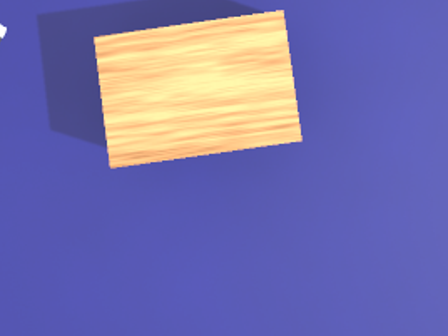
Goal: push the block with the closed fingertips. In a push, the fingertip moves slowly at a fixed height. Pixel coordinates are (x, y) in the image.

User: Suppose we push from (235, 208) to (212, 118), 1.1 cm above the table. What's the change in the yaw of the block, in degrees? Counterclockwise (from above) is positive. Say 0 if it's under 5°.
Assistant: 0
